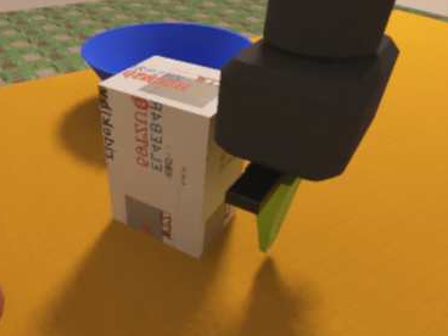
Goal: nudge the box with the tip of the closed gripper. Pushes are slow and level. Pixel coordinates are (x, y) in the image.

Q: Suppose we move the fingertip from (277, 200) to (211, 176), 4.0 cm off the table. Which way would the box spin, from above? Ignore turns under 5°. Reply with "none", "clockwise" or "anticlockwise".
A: none
